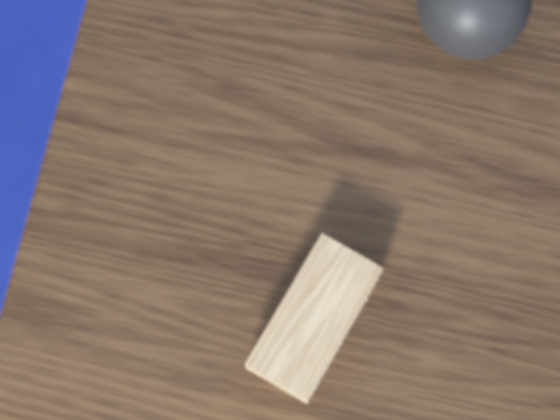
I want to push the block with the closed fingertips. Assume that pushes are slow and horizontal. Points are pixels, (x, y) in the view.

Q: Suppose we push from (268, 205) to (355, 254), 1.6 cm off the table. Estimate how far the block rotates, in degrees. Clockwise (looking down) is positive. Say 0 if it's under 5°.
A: 32

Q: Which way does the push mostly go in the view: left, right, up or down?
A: right
